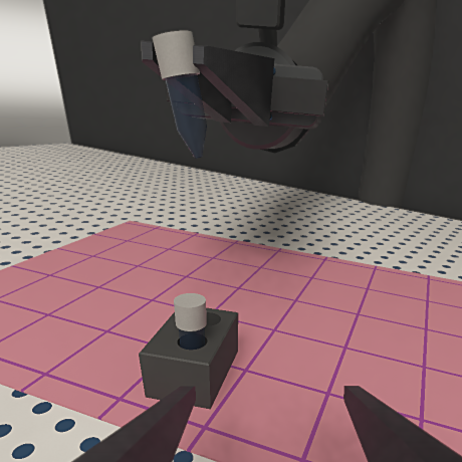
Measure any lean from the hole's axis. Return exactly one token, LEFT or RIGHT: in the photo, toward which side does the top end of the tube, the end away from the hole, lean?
LEFT
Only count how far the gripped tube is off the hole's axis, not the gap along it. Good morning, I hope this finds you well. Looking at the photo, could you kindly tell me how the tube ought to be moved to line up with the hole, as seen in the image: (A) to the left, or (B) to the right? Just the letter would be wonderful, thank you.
B
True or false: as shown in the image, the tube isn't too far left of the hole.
False
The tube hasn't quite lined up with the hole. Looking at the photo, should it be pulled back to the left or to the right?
It should be pulled back to the right.
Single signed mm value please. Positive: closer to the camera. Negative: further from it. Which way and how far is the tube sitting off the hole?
5
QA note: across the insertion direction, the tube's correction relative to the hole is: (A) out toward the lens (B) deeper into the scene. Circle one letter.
B
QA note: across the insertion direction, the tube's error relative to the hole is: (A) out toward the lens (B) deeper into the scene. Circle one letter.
A
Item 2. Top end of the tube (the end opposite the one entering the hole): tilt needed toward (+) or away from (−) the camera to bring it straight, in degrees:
3°
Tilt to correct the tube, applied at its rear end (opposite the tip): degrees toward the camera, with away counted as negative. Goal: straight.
3°
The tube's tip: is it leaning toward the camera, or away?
toward
